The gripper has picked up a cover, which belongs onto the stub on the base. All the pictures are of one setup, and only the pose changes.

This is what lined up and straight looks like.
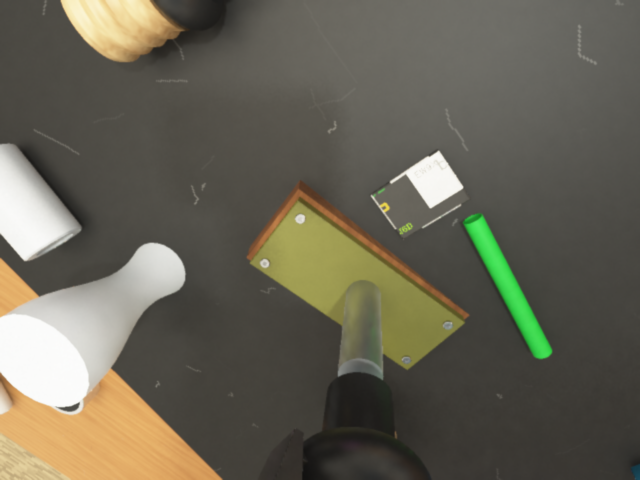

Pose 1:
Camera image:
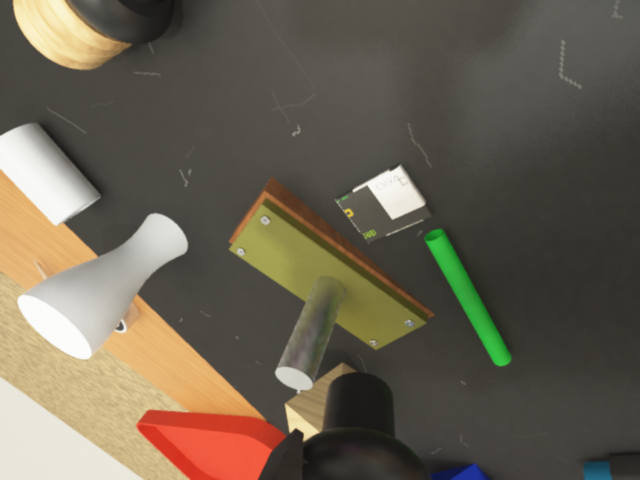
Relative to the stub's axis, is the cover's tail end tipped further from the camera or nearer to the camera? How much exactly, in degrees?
17° nearer

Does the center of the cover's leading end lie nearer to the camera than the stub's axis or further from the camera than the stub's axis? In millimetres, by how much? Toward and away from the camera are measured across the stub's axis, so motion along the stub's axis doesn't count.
25 mm nearer
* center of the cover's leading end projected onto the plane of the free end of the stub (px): [366, 369]
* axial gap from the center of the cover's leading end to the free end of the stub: 10 mm

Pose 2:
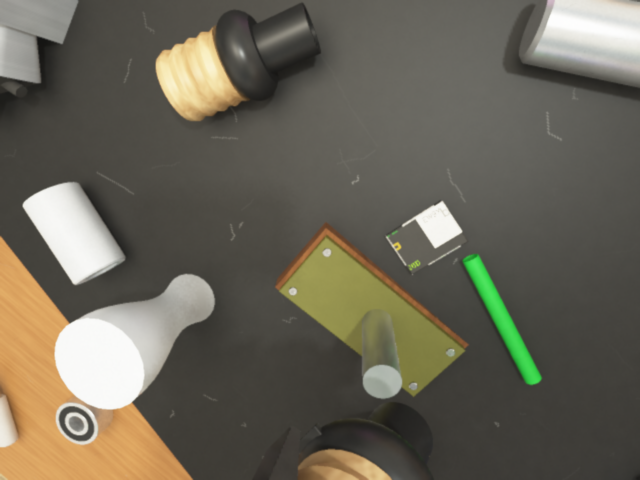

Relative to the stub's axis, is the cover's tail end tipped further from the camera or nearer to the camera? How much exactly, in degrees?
13° nearer

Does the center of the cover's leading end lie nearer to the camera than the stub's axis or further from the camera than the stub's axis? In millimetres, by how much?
2 mm nearer
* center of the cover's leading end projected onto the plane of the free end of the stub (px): [392, 376]
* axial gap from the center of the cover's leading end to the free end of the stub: 31 mm

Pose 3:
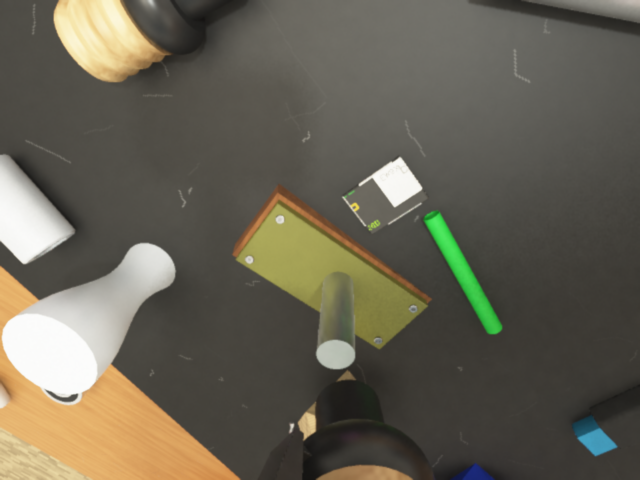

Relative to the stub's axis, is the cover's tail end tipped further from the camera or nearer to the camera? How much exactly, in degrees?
12° nearer

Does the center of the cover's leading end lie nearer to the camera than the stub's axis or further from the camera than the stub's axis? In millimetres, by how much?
6 mm nearer
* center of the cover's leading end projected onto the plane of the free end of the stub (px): [347, 344]
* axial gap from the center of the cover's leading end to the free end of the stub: 30 mm

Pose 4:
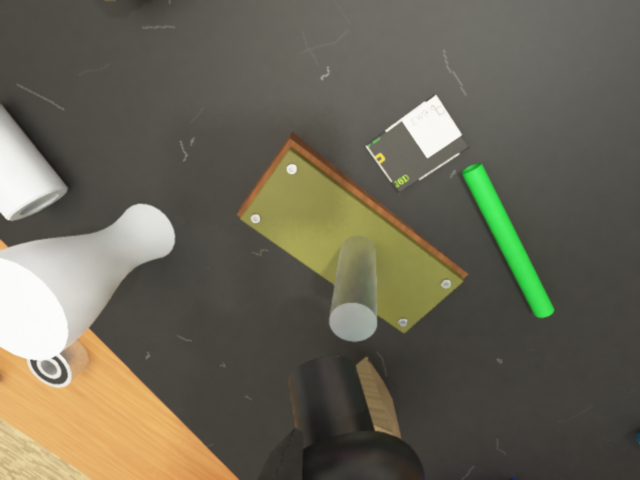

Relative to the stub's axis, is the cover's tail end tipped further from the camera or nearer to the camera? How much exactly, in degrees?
17° further

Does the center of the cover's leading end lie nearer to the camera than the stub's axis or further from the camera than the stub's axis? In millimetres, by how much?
11 mm further
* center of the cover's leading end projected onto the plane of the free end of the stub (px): [326, 344]
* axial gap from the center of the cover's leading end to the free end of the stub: 14 mm
